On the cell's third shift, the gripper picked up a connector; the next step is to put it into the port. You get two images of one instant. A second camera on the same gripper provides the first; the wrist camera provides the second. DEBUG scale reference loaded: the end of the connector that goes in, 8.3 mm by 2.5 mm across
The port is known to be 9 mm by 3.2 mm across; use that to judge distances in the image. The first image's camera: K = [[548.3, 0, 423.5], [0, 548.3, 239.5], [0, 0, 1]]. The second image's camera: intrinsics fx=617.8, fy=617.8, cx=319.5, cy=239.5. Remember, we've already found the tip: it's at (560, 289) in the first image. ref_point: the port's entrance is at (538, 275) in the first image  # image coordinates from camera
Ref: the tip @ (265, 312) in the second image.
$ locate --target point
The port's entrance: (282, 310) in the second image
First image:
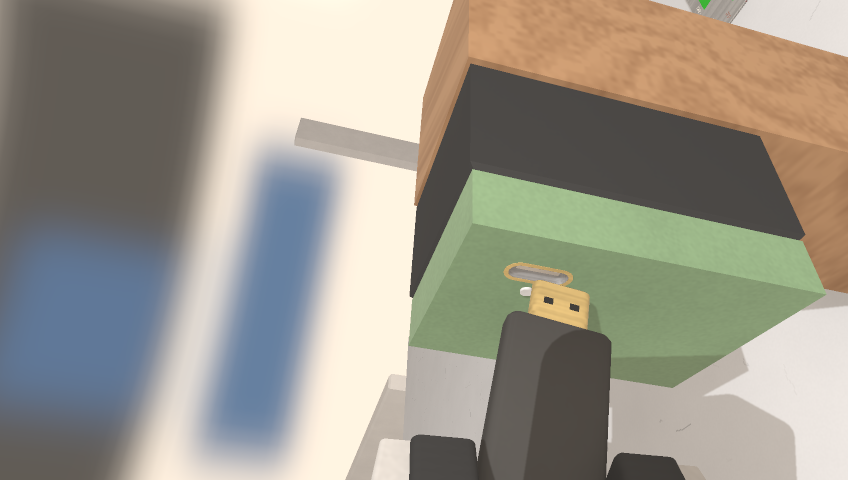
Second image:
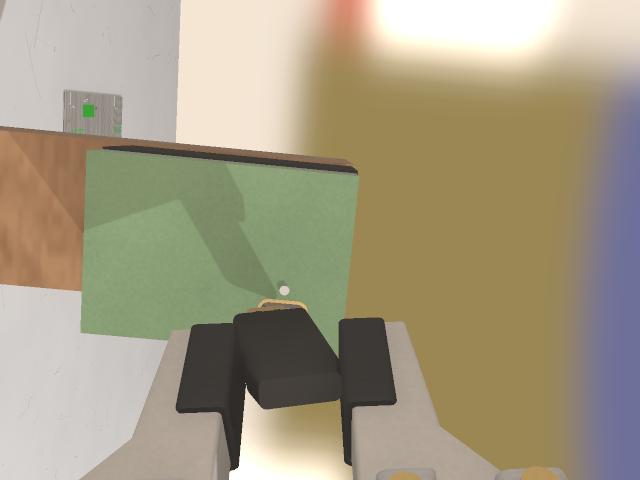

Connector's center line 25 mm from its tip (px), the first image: (541, 463)
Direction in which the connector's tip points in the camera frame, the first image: [0.25, -0.75, 0.61]
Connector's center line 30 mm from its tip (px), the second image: (290, 366)
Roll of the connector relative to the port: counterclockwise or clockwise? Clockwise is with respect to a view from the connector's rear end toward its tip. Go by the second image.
Counterclockwise
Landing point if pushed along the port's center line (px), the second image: (266, 309)
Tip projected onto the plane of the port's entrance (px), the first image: (559, 278)
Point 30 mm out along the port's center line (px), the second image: (273, 363)
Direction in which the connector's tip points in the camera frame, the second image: [-0.21, -0.17, 0.96]
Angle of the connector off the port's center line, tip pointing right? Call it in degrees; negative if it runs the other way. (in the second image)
-11
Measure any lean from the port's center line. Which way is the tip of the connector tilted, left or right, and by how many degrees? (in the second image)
Left, 11 degrees
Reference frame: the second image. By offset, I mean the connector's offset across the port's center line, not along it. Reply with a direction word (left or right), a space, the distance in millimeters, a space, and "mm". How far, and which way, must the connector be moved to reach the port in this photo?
right 3.3 mm
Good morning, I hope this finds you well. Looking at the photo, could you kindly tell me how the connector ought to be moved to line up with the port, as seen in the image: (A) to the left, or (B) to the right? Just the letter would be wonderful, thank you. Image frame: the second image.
B
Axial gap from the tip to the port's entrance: 1.8 mm
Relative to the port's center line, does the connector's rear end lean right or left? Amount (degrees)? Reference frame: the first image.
Left, 10°
